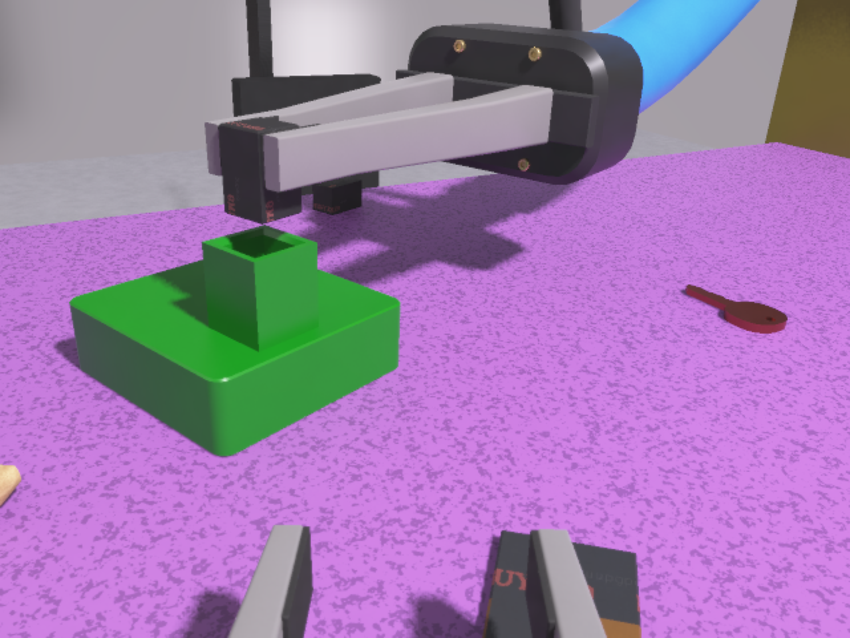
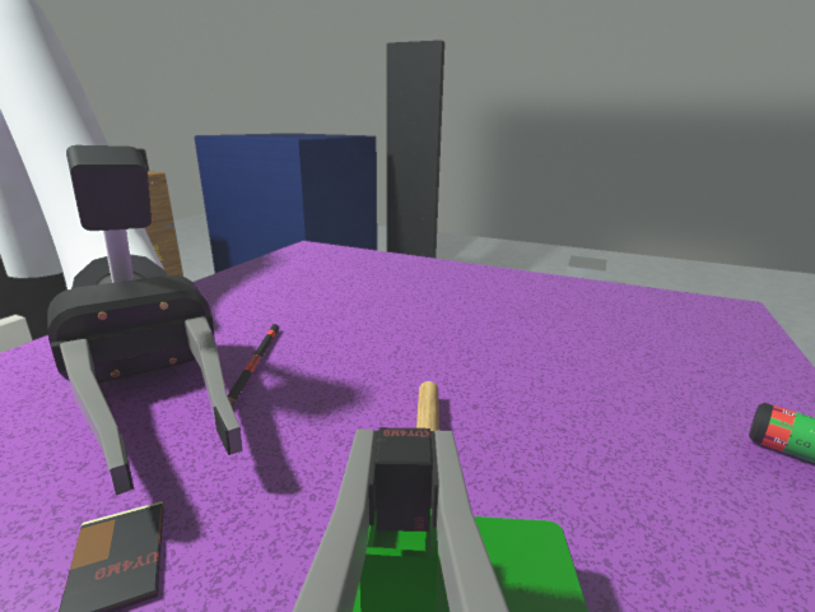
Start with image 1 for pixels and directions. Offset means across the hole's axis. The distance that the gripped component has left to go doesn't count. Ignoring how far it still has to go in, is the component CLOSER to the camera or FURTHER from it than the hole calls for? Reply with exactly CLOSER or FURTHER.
FURTHER

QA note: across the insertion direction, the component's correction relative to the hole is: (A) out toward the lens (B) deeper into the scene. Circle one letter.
A

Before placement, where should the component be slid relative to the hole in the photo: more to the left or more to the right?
It should be slid more to the left.

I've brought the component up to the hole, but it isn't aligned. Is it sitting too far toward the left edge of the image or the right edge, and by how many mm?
The right edge, 1.5 mm

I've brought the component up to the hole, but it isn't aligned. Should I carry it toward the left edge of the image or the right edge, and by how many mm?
The left edge, 1.5 mm
